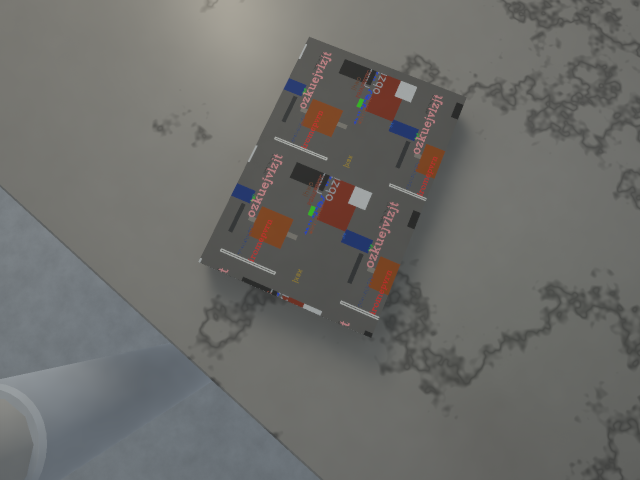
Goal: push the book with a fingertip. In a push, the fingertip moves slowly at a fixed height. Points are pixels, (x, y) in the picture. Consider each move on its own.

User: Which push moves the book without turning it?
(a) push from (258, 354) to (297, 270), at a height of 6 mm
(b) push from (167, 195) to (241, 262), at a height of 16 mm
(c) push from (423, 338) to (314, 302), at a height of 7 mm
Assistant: (a)

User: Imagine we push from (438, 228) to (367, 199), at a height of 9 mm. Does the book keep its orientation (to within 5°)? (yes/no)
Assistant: yes

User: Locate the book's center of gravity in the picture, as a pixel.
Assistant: (337, 181)

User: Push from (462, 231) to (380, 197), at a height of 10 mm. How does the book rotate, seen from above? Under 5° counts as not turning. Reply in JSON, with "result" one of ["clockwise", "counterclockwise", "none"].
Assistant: {"result": "none"}

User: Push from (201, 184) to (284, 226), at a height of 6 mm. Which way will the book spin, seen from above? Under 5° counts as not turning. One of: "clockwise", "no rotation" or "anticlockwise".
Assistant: anticlockwise

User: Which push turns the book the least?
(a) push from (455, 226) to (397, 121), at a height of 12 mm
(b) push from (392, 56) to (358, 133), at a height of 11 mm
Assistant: (b)
